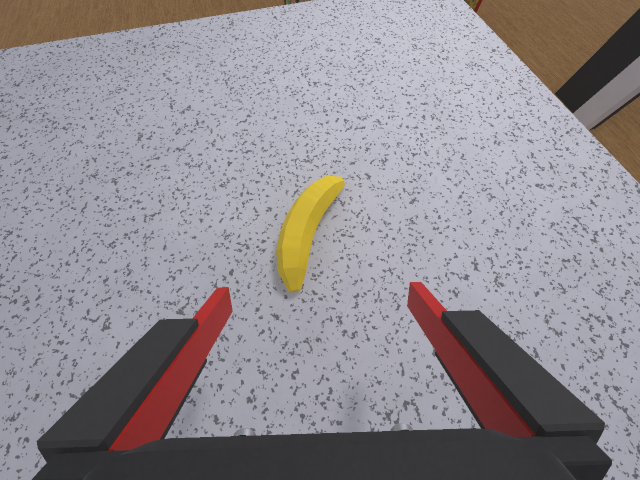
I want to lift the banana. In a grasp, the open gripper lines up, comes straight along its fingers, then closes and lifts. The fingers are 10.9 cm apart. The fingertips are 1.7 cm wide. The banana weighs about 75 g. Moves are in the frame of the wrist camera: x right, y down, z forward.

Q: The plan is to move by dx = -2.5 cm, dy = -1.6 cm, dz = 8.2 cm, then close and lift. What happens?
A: It's held firmly, and lifts cleanly.

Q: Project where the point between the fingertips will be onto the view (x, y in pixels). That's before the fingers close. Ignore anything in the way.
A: (294, 258)

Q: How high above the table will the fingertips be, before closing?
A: 1.1 cm

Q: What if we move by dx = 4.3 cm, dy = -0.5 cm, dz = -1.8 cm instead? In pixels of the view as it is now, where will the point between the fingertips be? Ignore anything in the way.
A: (399, 295)

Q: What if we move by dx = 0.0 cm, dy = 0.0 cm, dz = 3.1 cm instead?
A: (319, 285)
